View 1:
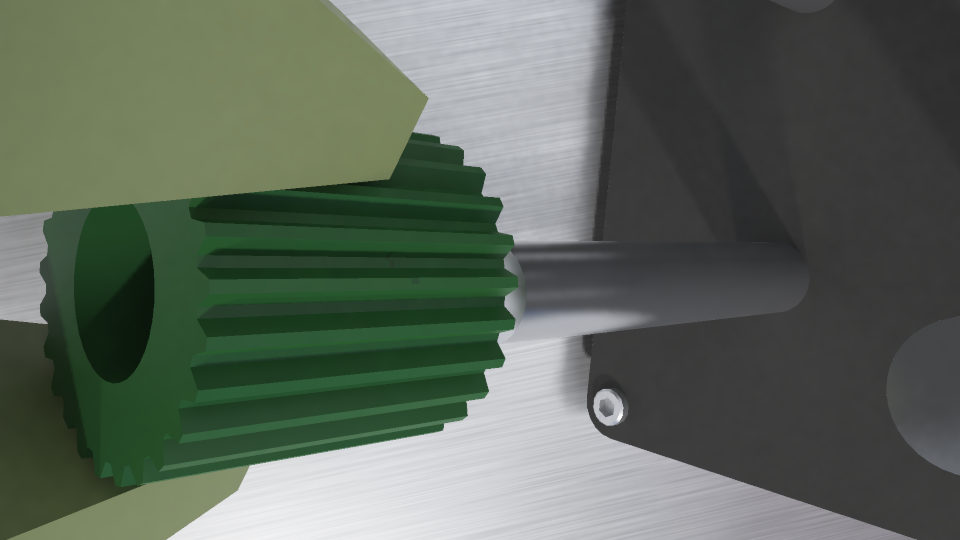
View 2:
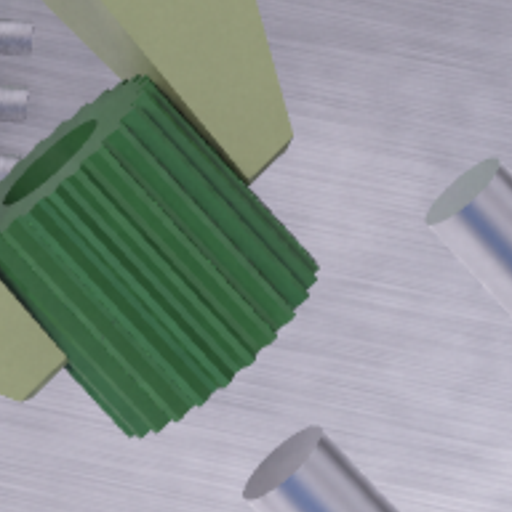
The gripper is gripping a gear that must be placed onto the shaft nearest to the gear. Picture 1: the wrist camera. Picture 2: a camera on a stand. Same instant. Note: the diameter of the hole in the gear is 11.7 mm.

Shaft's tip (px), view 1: x=486, y=292
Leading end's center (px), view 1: x=406, y=283
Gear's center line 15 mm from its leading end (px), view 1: x=241, y=286
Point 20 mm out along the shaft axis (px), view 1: x=307, y=302
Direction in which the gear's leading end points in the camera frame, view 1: [0.70, 0.00, 0.71]
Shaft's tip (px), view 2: x=282, y=462
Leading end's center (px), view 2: x=220, y=348
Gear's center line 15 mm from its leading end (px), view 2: x=114, y=232
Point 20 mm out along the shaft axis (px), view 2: x=141, y=311
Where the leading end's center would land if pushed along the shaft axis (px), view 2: x=309, y=442
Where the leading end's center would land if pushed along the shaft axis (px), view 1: x=511, y=279

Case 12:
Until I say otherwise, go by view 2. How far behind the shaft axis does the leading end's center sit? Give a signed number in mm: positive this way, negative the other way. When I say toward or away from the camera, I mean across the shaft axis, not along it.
-1.2

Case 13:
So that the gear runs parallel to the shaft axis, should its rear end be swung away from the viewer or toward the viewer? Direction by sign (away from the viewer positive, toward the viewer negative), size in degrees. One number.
-1

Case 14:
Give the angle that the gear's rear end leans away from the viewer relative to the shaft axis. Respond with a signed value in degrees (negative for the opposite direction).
1

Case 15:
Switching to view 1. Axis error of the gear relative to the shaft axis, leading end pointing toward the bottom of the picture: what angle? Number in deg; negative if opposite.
1
